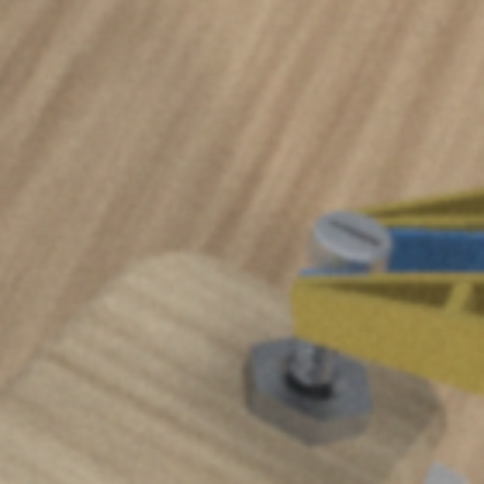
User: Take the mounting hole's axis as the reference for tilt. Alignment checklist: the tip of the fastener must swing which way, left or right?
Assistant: left

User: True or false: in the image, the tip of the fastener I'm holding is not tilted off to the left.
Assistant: True
